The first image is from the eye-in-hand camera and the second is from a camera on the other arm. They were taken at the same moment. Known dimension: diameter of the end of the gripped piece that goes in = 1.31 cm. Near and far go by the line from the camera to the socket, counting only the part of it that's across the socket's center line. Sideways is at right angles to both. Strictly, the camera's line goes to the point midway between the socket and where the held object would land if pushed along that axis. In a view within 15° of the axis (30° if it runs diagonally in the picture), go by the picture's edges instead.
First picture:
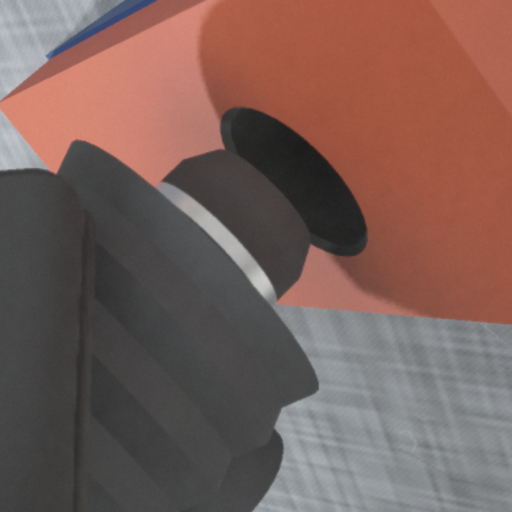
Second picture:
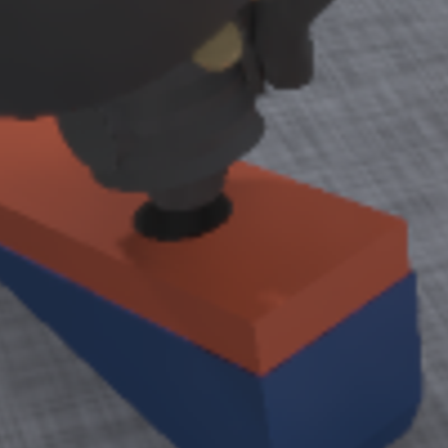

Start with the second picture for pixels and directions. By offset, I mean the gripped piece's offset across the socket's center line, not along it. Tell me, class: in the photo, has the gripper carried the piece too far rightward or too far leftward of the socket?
It has carried it too far rightward.

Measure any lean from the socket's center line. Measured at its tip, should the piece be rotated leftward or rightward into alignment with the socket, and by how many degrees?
Leftward, 6°

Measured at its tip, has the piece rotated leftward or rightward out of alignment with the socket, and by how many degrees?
Rightward, 6°

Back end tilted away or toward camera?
away

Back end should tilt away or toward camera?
toward

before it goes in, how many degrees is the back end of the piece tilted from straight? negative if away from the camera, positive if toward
-3°
